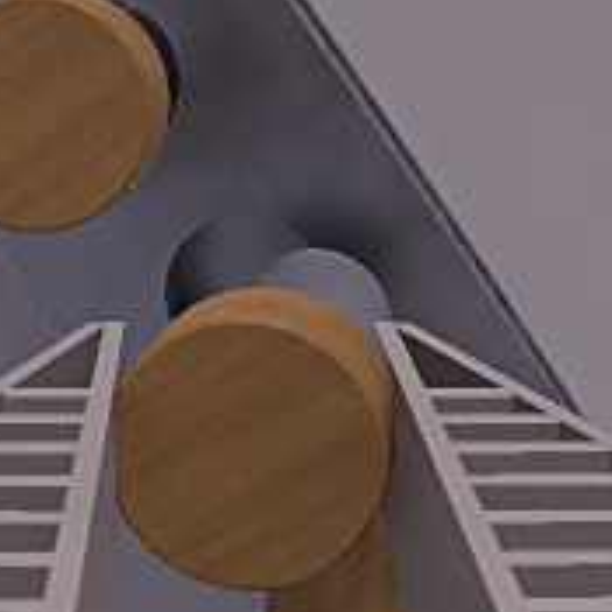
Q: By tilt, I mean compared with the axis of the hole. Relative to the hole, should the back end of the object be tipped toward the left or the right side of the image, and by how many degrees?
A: Toward the right side, 3 degrees

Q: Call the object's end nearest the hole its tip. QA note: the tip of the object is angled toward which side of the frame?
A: Right

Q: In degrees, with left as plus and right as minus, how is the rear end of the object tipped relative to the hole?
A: +3°

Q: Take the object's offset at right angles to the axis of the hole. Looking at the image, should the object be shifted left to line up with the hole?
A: Yes

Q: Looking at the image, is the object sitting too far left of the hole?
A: No

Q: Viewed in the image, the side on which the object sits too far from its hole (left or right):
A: Right
